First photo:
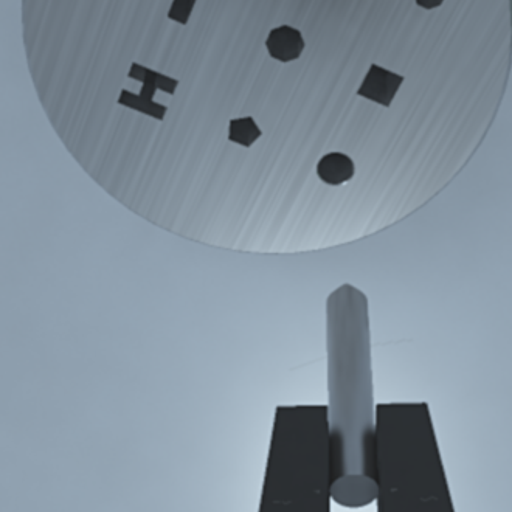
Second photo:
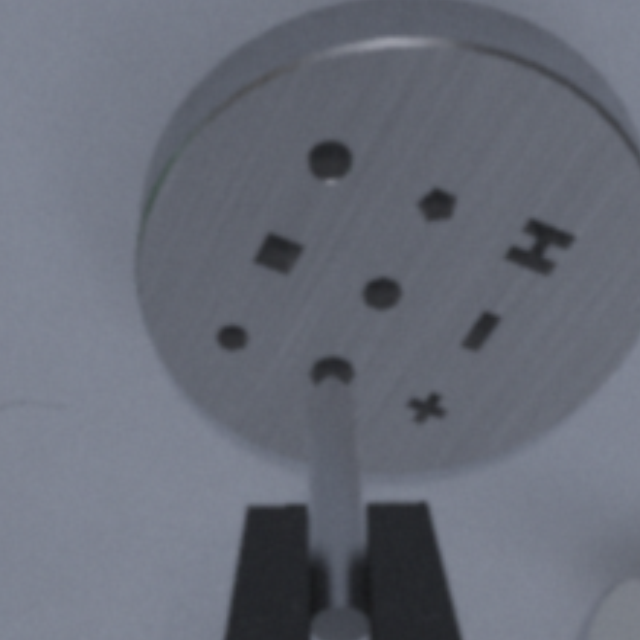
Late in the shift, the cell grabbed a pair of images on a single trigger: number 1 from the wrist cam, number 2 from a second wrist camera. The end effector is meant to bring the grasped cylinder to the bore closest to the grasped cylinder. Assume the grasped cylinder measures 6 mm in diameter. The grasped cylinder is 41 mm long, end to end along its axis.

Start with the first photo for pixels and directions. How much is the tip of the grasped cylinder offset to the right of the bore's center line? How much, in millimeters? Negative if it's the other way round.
1.1

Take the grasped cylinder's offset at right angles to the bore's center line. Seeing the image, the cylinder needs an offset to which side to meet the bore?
The left

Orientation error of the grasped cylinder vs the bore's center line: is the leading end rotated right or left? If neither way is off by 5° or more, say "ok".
ok

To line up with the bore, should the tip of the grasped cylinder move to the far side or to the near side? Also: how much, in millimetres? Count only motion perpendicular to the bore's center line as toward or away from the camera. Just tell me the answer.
far side, 4.8 mm

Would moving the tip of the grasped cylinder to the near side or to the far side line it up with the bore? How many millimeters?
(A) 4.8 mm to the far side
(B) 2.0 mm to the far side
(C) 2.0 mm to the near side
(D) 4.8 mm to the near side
A

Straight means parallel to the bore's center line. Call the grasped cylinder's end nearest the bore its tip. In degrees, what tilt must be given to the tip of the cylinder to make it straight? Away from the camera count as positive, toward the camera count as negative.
+2°

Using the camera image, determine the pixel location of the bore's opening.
(335, 169)

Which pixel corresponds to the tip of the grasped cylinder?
(346, 288)

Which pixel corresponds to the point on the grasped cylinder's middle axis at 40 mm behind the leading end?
(354, 488)

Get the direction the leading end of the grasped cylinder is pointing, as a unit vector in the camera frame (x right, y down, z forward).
[-0.01, -0.71, 0.71]

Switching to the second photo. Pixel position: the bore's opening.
(330, 161)

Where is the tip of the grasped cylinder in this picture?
(330, 382)

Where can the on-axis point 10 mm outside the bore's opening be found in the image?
(332, 202)

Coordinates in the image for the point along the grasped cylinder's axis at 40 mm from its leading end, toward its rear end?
(340, 622)

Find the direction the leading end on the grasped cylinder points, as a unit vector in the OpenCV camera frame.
[-0.01, -0.71, 0.71]

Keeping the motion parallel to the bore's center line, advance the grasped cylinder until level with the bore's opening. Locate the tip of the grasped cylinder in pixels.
(323, 191)

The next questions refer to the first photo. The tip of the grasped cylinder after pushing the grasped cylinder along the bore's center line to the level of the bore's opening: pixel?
(341, 143)
